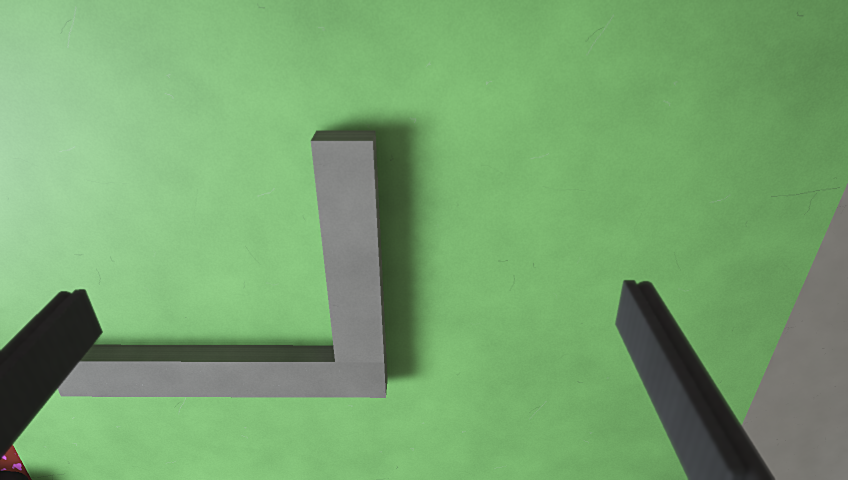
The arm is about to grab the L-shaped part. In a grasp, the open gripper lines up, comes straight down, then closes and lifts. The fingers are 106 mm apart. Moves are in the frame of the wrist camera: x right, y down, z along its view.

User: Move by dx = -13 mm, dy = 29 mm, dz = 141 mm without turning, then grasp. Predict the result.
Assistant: It's held firmly, and lifts cleanly.

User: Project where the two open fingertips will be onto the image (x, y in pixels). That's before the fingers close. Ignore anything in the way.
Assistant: (251, 333) and (479, 329)
